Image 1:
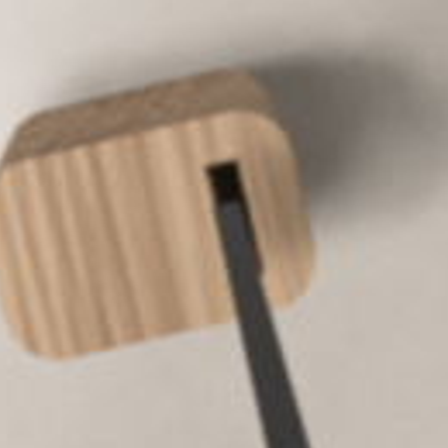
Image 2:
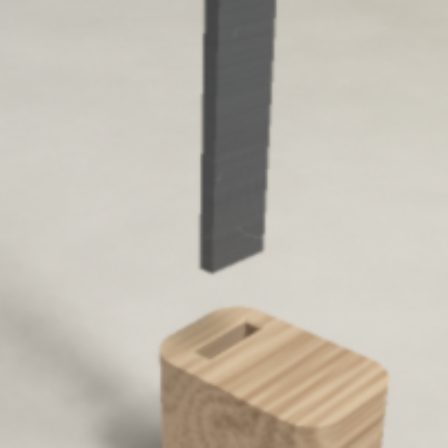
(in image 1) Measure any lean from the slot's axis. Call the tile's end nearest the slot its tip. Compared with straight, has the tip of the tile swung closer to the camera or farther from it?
closer
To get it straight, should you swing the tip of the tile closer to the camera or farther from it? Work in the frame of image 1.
farther
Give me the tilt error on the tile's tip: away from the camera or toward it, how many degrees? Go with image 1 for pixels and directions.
Toward the camera, 2.6°
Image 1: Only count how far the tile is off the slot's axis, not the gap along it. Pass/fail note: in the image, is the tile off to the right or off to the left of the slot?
Off to the left
